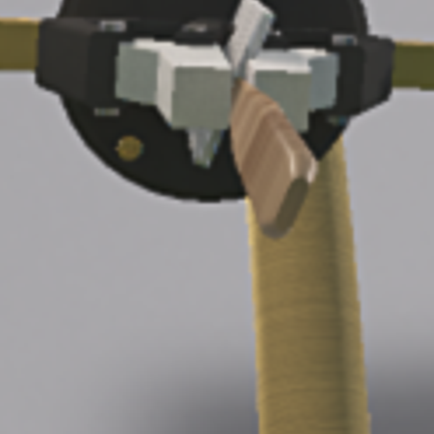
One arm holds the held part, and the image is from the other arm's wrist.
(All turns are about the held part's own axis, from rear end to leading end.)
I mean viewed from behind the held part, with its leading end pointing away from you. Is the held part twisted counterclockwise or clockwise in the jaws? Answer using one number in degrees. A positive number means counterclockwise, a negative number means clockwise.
19
